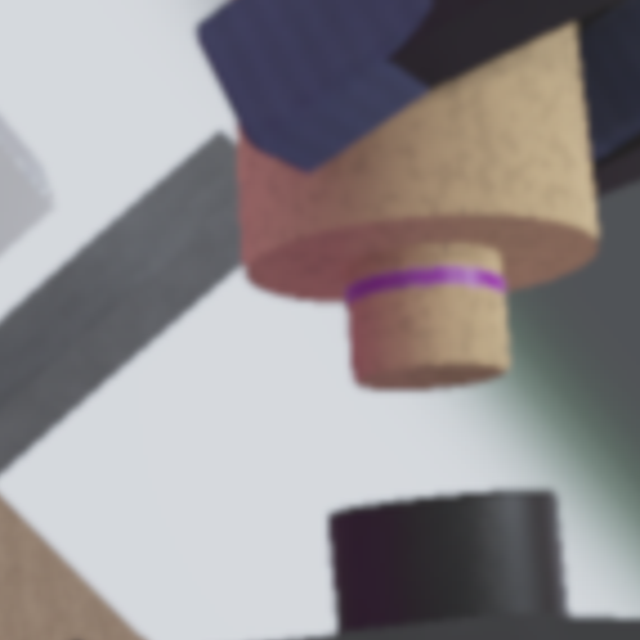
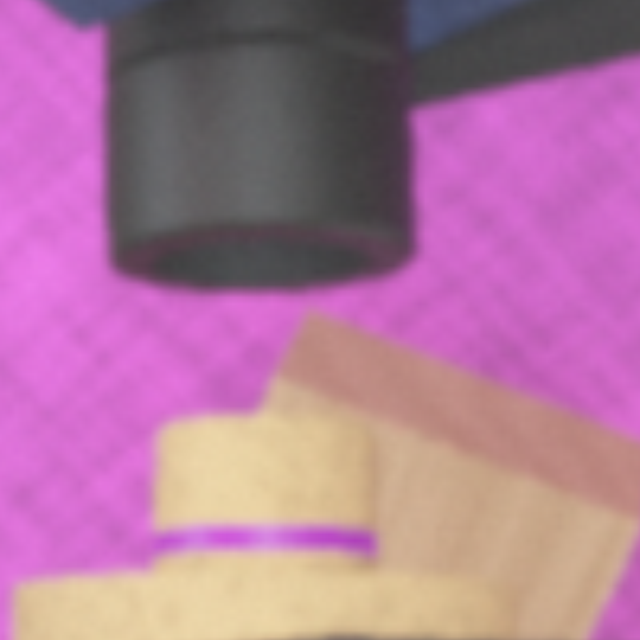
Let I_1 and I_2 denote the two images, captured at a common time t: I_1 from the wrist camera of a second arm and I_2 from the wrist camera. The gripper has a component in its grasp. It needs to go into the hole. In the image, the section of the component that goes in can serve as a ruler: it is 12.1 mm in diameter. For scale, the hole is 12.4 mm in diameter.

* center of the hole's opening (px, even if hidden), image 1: (441, 502)
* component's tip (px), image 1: (430, 378)
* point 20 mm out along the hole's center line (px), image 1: (417, 241)
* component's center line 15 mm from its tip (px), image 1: (415, 187)
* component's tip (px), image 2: (266, 430)
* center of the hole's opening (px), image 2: (262, 264)
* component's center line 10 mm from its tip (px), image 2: (265, 612)
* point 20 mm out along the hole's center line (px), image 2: (271, 624)
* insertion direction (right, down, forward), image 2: [-0.03, -0.98, 0.20]
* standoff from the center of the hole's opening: 9.4 mm
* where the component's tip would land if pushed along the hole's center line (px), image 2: (261, 263)
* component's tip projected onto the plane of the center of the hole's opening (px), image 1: (442, 502)
